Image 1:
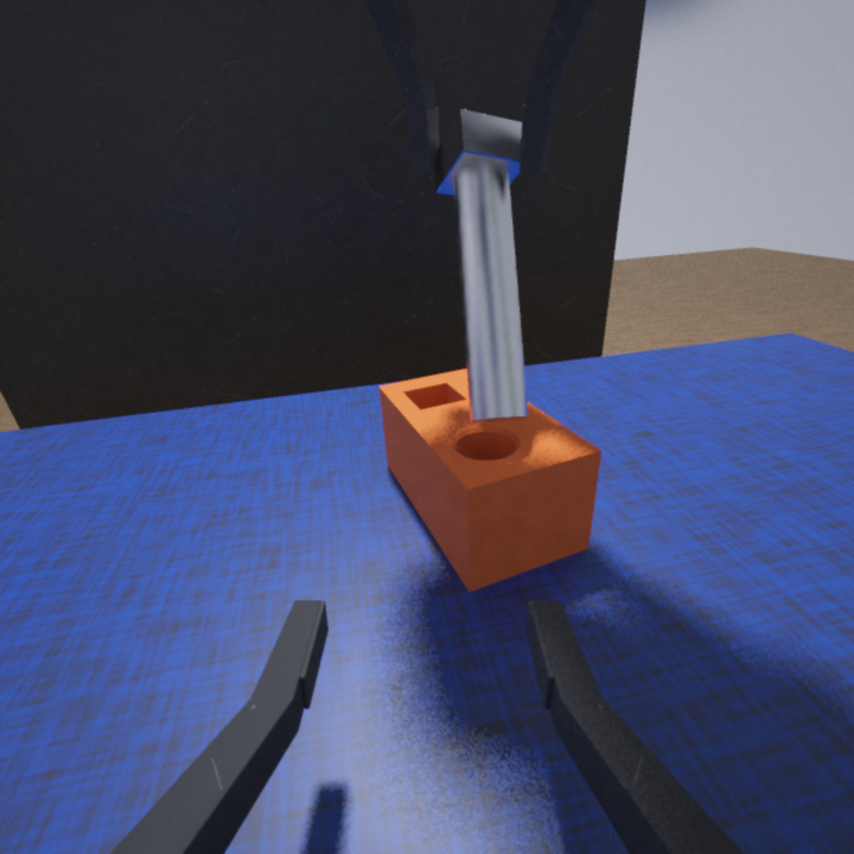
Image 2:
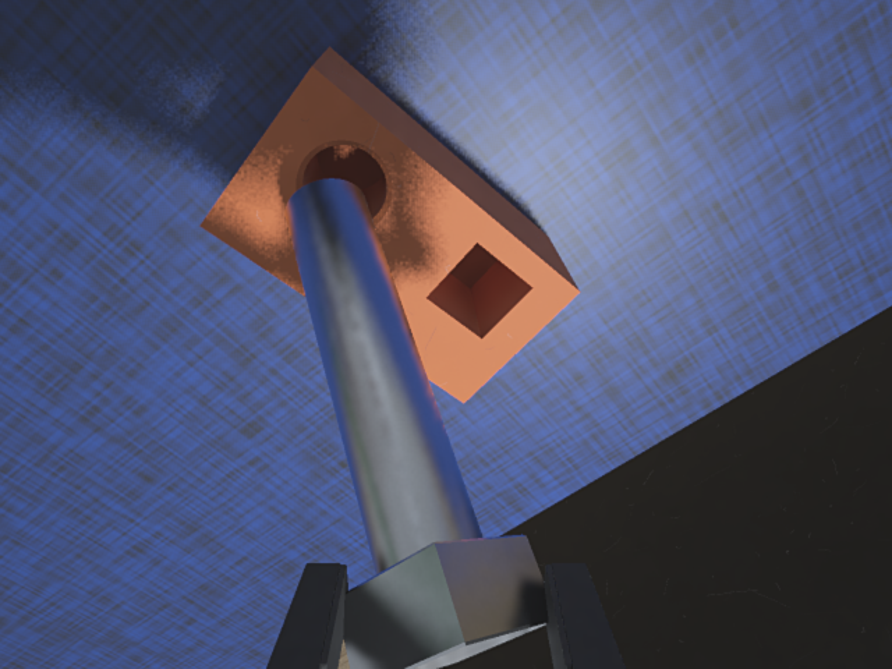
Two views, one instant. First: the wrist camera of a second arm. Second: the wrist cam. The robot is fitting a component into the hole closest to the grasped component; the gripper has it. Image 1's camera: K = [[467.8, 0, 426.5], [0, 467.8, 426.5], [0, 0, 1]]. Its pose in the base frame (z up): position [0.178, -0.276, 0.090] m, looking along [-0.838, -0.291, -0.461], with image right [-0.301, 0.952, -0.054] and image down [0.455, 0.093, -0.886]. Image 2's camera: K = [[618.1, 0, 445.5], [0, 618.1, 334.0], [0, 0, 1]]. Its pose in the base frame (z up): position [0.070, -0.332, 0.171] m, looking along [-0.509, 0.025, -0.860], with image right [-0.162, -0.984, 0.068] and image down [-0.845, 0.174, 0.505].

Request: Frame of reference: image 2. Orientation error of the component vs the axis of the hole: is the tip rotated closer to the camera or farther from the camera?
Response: Closer
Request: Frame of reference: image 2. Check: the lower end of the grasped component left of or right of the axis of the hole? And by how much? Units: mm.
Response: Left, 3.3 mm
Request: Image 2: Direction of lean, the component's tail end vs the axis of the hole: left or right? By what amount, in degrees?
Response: Right, 23°
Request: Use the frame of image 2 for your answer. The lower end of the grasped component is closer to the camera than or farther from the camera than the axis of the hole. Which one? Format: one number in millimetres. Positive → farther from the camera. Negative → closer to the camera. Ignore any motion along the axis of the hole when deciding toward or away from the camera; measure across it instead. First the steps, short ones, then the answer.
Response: Image 2: tip at (326, 209), hole at (344, 188)
Image 1: tip at (499, 419), hole at (485, 442)
Let g be the gap along the axis, d the offset away from image 2's camera, and s the offset to the right in image 2
s ≈ -3.3 mm
In image 2 it looks 6.6 mm out along the axis: 0.31 g + 0.95 d + 0.03 s = 6.6
In image 1 it looks 8.7 mm out along the axis: 0.87 g + 0.38 d + 0.32 s = 8.7
Solving: g = 9.5 mm, d = 4.0 mm
Final answer: 4.0
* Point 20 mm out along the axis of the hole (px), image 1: (485, 395)
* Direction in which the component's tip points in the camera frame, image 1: [0.07, 1.00, -0.07]
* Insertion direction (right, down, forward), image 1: [0.05, 0.89, 0.46]
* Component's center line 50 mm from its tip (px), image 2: (373, 366)
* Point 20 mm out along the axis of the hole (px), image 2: (338, 212)
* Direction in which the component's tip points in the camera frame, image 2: [-0.31, -0.81, 0.49]
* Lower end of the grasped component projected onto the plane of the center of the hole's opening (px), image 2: (329, 198)
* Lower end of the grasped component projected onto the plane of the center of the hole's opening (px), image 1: (498, 441)
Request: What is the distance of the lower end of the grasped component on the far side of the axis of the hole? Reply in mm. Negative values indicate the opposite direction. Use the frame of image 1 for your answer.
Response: 1.0
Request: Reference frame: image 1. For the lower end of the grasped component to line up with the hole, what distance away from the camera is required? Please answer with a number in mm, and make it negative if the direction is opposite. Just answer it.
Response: -1.0
